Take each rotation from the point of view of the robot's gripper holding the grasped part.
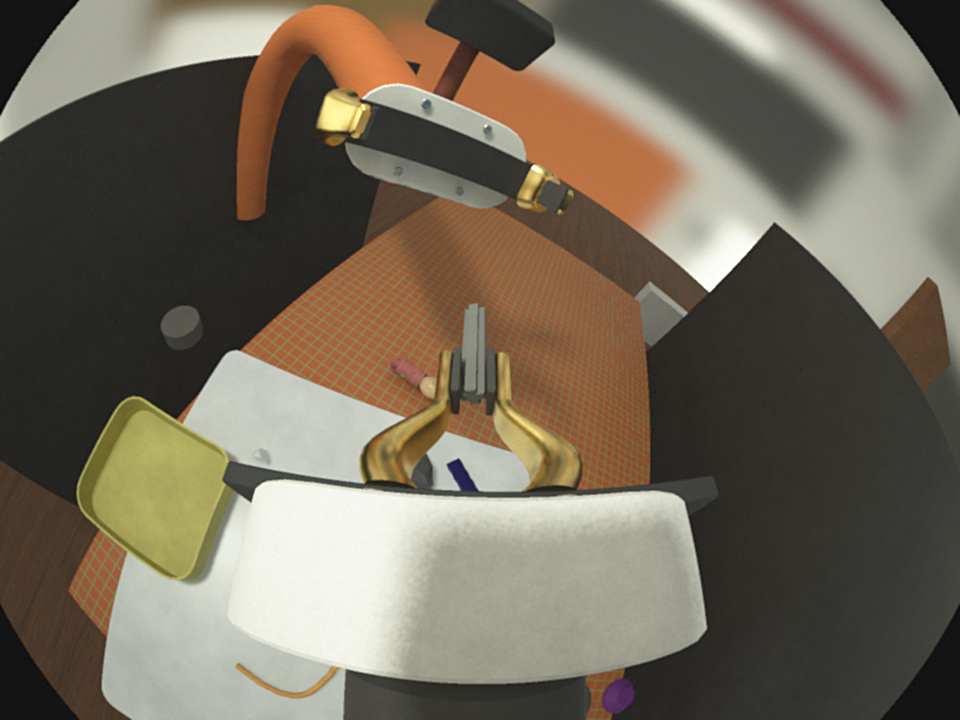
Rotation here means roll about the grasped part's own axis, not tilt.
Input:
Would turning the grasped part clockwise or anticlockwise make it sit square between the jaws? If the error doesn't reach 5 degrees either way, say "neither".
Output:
Clockwise
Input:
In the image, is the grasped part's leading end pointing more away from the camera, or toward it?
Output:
Away
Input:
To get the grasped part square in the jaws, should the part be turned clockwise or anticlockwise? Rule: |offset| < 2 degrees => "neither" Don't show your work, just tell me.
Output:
Clockwise
